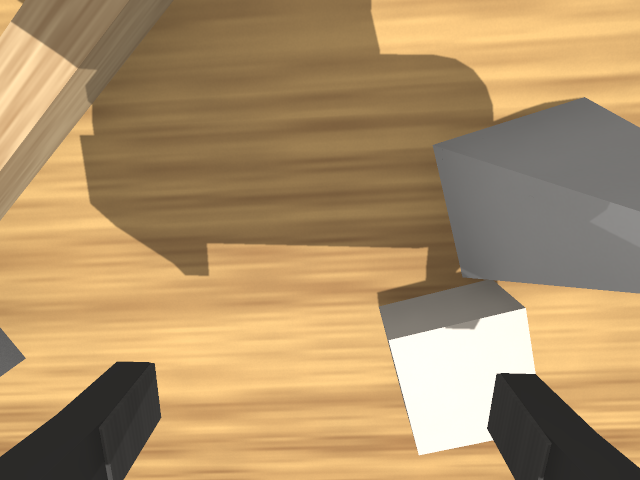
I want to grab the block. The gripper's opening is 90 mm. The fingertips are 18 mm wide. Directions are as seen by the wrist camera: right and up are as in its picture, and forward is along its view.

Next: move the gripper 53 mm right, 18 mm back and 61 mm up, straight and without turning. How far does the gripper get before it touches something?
About 31 mm
